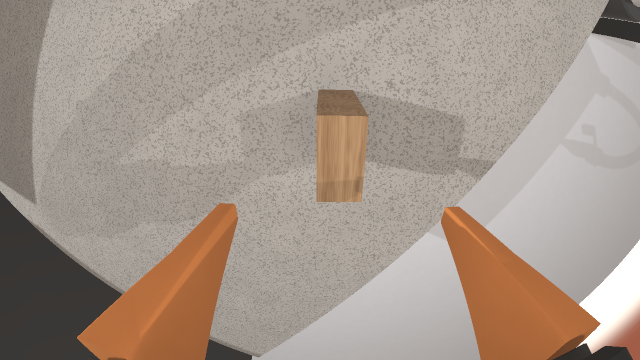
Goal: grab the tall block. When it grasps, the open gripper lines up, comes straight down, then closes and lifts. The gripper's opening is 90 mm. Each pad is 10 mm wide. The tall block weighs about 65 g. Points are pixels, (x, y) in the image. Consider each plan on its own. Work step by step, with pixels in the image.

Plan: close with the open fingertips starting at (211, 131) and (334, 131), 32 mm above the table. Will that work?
Way in: a finger hits the tall block at (337, 163).
Answer: No.

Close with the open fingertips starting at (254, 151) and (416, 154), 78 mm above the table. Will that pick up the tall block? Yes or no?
Way in: clear.
Between the pads: nothing. They close 2 mm short of it.
Answer: No
